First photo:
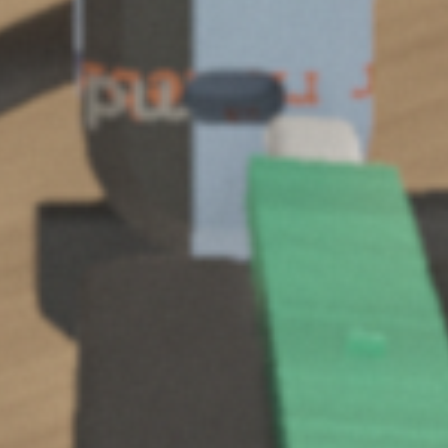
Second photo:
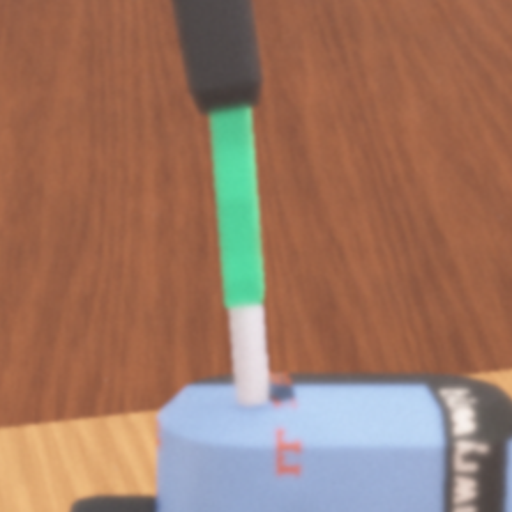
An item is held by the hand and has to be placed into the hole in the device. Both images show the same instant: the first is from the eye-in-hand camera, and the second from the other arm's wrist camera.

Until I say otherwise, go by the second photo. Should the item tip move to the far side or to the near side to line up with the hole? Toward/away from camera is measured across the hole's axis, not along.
far side
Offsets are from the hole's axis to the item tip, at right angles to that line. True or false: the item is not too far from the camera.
True
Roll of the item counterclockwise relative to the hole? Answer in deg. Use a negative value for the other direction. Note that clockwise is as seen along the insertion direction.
-4
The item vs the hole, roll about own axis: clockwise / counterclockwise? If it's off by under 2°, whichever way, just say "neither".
clockwise
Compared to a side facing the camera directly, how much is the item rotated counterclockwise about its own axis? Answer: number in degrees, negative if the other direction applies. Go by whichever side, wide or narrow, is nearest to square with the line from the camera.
-3
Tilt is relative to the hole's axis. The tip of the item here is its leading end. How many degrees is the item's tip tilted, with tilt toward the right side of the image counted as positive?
5°
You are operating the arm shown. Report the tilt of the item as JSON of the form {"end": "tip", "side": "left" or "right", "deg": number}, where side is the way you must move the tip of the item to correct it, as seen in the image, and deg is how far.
{"end": "tip", "side": "left", "deg": 5}
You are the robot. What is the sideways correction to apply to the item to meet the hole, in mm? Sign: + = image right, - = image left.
+1.5 mm
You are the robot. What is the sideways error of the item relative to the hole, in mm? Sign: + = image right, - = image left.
-1.5 mm
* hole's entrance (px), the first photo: (235, 98)
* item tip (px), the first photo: (310, 137)
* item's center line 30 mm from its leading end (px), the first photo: (363, 391)
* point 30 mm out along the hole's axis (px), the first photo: (288, 274)
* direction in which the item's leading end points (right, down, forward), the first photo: [0.04, -0.18, 0.98]
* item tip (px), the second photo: (252, 397)
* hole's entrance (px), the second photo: (275, 392)
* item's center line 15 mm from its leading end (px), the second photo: (235, 173)
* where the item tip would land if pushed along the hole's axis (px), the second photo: (252, 405)
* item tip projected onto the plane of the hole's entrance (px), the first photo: (309, 134)
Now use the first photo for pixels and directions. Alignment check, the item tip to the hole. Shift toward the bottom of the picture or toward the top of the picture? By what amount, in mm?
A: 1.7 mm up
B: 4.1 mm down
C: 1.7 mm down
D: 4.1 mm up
A
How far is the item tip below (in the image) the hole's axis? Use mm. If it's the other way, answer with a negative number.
+1.7
